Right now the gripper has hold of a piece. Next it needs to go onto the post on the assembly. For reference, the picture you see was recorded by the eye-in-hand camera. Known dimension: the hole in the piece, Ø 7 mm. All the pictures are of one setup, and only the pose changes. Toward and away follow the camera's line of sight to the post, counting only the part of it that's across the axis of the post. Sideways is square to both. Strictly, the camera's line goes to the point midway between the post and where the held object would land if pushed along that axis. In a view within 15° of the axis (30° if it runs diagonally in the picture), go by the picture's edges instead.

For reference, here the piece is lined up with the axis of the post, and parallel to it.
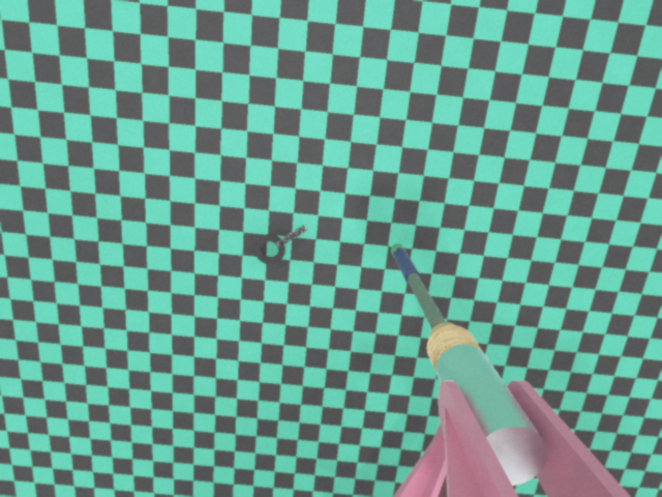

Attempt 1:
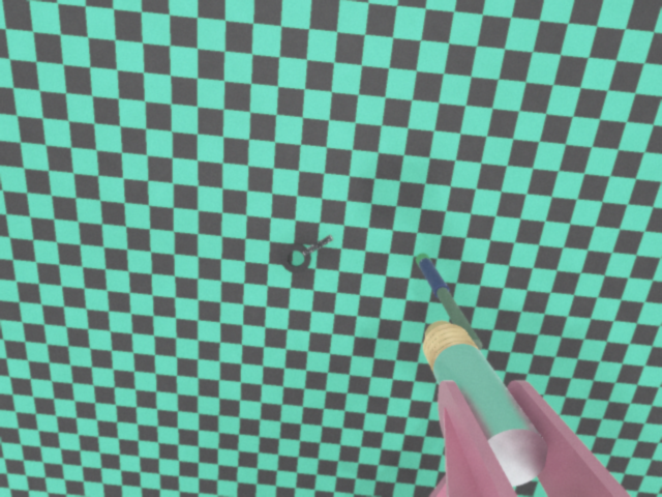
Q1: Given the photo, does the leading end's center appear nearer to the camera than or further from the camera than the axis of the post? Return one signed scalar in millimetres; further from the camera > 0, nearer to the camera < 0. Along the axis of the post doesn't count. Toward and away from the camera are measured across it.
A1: -17.5
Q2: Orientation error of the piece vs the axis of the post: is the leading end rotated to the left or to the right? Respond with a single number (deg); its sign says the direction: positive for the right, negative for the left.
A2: -3
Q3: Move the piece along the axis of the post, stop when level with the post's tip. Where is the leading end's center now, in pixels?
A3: (435, 324)
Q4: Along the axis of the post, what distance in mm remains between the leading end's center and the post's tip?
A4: 7.8 mm

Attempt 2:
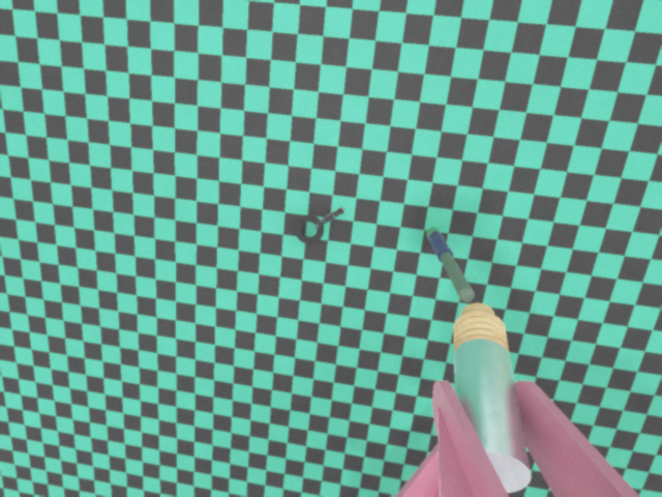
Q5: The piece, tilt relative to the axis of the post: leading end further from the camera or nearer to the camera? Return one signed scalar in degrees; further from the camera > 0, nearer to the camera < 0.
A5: -10
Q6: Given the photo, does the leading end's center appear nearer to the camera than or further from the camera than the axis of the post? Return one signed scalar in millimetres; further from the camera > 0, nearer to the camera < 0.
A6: +0.1
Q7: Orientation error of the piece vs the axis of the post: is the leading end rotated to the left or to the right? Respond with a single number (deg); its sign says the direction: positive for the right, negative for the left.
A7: +14
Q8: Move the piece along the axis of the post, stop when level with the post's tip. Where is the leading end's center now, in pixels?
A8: (467, 296)
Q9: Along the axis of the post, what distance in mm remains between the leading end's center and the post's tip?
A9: 18.3 mm

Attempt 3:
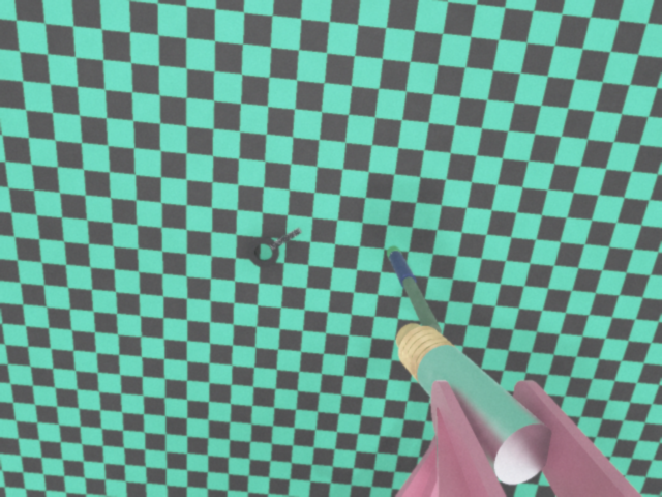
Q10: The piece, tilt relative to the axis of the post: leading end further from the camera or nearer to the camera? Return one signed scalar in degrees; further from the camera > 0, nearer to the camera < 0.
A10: -8
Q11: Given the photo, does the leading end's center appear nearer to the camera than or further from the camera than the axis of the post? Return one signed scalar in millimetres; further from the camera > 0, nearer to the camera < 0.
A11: -4.8
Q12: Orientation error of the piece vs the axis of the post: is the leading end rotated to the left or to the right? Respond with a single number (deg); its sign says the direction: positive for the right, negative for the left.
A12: -15
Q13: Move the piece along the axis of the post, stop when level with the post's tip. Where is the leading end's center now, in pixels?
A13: (408, 332)
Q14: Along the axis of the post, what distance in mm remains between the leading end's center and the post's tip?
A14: 4.2 mm
